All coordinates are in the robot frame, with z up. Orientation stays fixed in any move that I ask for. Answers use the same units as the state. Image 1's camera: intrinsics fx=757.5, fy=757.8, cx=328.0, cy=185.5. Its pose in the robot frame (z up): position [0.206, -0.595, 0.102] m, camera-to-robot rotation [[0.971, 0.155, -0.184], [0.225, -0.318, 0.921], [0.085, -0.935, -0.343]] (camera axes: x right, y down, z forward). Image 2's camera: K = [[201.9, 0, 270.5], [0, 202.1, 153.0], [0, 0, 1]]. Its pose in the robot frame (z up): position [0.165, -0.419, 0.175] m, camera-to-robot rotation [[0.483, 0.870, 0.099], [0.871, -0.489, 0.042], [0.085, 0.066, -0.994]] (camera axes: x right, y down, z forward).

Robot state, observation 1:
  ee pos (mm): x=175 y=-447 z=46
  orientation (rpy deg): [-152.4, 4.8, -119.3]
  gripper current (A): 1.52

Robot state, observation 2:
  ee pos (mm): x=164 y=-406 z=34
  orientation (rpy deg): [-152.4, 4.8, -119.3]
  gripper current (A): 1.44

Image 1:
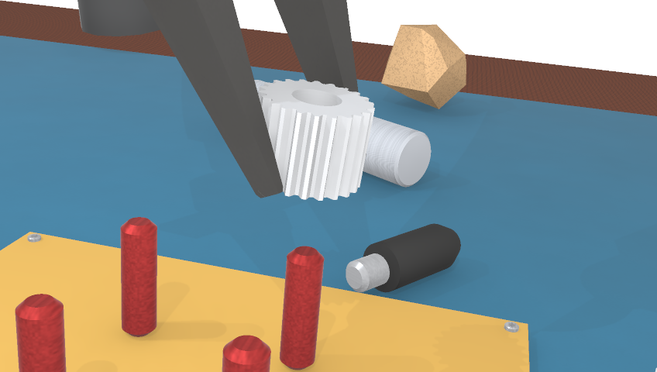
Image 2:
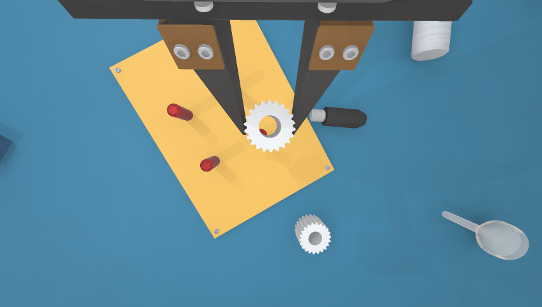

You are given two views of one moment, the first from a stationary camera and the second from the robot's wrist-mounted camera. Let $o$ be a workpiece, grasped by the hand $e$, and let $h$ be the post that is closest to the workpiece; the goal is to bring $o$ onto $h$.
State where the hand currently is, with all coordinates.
x=164 y=-406 z=34
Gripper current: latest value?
1.44 A
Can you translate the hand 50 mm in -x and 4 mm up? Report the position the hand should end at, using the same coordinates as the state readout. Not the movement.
x=114 y=-406 z=38
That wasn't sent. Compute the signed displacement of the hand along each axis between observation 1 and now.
x=-11 y=41 z=-12
